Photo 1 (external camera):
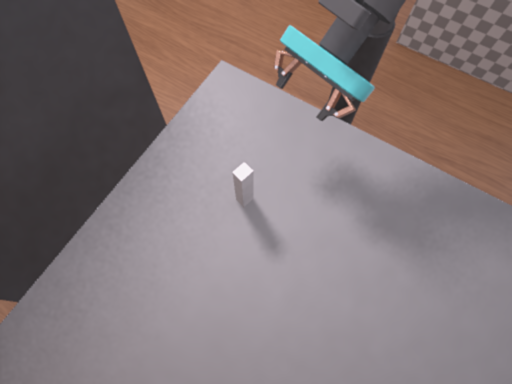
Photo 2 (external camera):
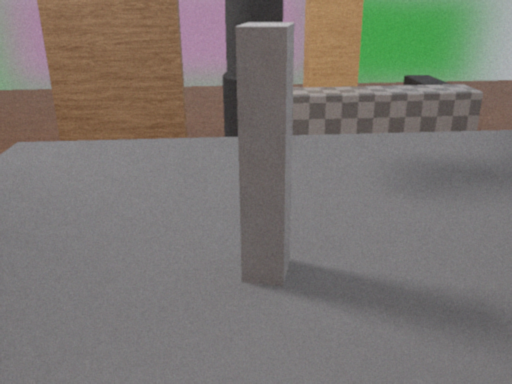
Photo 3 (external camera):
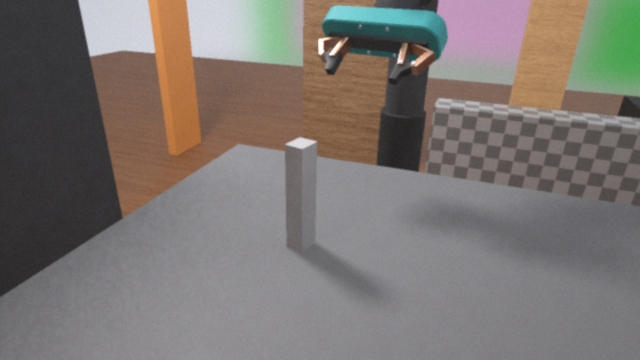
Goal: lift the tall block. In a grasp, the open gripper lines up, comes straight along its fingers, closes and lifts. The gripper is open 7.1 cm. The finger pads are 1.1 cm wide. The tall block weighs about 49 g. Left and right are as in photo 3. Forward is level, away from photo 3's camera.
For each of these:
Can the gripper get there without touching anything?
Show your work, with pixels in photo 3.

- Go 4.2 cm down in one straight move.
Path of the gripper's tip: (359, 76) to (357, 112)
Height above the table: 15.5 cm to 11.3 cm
Nothing is in the way.
Answer: Yes.
